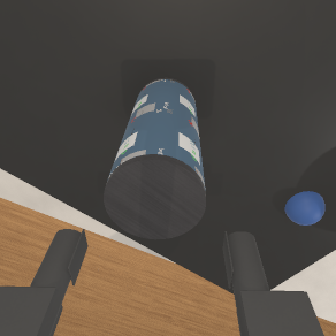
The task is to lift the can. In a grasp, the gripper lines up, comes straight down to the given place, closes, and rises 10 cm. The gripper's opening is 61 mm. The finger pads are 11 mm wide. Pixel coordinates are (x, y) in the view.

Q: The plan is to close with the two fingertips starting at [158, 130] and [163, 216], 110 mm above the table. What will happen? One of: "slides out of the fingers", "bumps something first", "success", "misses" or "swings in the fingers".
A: success
